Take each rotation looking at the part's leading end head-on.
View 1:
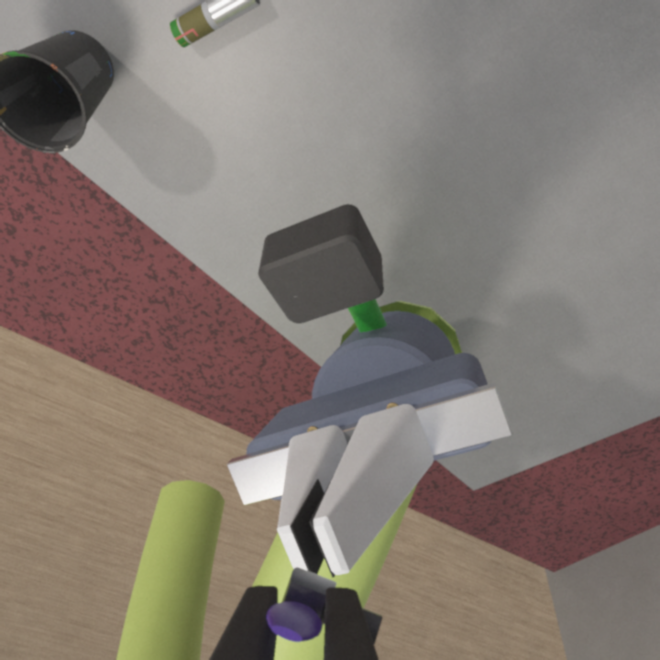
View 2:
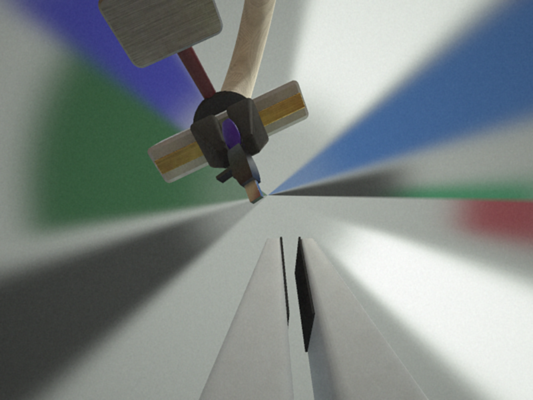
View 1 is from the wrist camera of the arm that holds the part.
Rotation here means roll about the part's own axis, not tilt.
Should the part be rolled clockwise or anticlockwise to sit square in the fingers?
clockwise

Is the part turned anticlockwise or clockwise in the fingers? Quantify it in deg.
anticlockwise, 18°

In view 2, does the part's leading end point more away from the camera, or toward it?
toward
